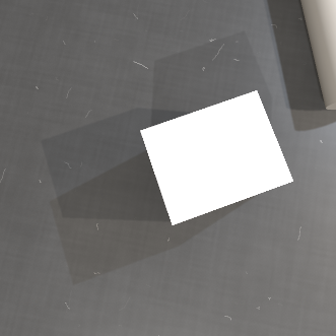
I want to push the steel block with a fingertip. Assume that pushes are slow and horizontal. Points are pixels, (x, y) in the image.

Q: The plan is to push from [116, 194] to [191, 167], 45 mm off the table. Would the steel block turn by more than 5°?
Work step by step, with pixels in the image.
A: In the image, it goes mostly right.
The center of mass is at [211, 162].
The push's line passes through the center of mass.
Pushing right, through the center of mass, slides it with almost no turn.
Answer: No
